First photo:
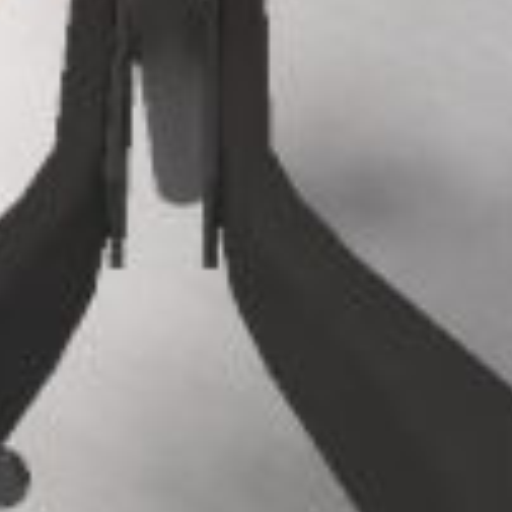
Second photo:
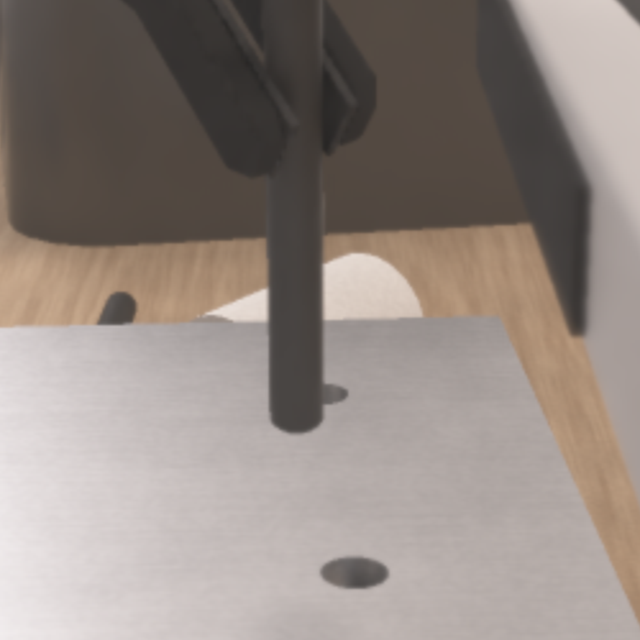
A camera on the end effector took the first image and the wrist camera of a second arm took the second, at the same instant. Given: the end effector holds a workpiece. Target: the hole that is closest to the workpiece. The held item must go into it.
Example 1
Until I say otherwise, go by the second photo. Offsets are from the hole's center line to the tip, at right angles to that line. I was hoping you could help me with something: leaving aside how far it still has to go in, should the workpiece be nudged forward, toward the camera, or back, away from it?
forward
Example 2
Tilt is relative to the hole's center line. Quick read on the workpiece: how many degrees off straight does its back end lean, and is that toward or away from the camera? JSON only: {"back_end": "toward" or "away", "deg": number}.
{"back_end": "toward", "deg": 18}
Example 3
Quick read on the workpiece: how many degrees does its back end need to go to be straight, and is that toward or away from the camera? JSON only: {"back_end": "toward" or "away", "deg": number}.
{"back_end": "away", "deg": 18}
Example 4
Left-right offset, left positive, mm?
4.8 mm
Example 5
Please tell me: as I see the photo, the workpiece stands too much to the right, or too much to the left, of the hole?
Too much to the left
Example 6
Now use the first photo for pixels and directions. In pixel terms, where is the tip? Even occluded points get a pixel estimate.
(183, 181)
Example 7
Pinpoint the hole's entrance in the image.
(203, 89)
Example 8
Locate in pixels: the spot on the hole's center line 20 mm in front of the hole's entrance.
(155, 61)
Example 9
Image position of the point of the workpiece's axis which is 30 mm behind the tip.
(170, 37)
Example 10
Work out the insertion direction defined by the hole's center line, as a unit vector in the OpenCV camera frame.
[0.17, 0.11, 0.98]
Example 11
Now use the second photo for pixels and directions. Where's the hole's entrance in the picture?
(354, 572)
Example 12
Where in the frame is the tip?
(296, 421)
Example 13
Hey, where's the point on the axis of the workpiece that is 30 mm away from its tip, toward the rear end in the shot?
(293, 124)
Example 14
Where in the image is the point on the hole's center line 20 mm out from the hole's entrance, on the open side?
(353, 341)
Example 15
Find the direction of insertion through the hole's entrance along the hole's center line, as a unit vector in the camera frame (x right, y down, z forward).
[0.01, 0.99, 0.13]
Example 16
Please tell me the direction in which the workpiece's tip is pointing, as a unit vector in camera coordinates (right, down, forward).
[0.02, 0.91, 0.42]
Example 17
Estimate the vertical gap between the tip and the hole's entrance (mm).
10.2 mm
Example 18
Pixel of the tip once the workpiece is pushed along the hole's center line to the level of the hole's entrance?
(297, 533)
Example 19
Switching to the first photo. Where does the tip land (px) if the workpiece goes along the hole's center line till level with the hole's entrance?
(205, 188)
